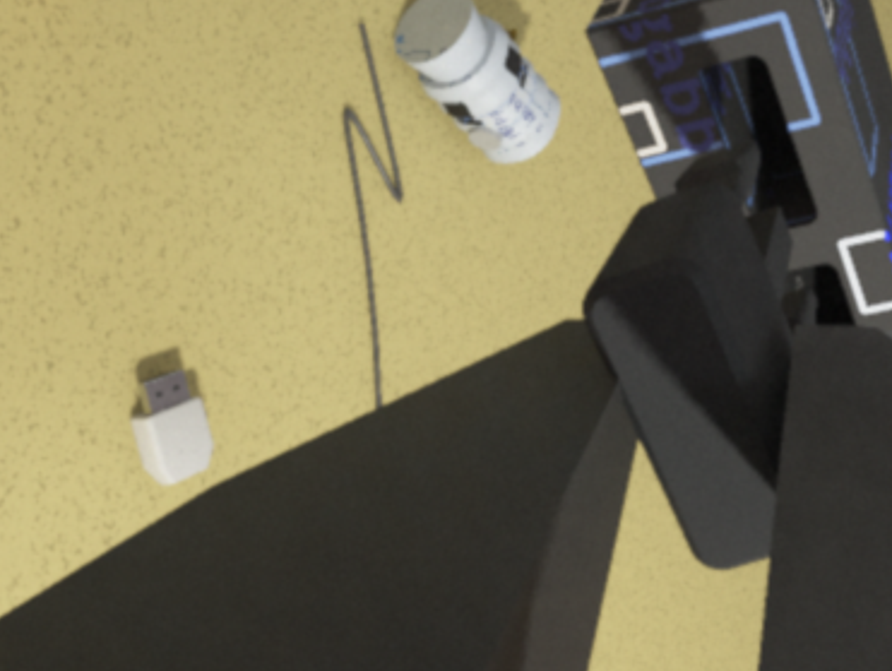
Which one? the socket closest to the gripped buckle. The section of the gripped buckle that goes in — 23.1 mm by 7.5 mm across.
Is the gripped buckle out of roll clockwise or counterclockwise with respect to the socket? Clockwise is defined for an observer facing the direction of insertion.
counterclockwise
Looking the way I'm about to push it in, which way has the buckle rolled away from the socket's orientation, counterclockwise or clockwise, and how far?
Counterclockwise, 4°.
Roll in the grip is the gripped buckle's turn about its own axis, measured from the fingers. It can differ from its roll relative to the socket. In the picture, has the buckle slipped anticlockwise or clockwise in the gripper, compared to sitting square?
anticlockwise
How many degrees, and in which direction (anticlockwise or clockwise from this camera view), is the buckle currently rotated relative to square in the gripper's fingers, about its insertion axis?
21°, anticlockwise
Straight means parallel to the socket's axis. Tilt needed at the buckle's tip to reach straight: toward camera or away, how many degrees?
Toward, 14°
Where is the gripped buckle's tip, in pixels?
[756, 232]
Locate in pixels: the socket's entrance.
[760, 148]
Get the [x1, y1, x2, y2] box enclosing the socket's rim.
[694, 52, 821, 236]
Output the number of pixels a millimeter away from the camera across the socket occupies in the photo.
7.0
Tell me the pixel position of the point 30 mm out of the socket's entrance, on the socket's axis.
[729, 274]
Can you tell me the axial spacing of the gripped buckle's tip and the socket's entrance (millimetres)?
20 mm
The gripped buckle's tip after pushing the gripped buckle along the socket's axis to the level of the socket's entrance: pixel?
[773, 154]
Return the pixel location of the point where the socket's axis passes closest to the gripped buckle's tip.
[741, 226]
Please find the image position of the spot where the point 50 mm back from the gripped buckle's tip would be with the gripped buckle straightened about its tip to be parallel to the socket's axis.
[689, 534]
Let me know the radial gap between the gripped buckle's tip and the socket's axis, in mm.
2 mm
